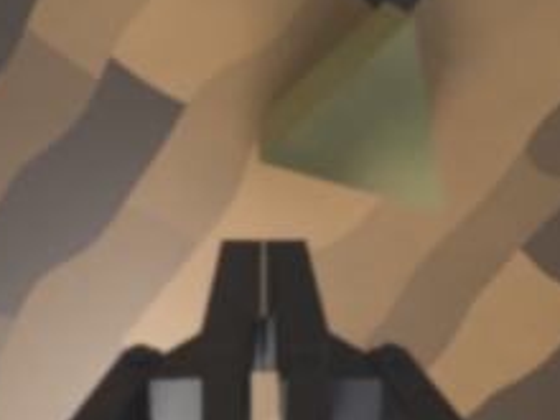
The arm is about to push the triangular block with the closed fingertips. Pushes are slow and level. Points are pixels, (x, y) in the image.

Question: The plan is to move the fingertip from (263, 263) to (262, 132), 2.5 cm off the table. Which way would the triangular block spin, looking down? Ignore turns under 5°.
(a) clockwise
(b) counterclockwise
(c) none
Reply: a
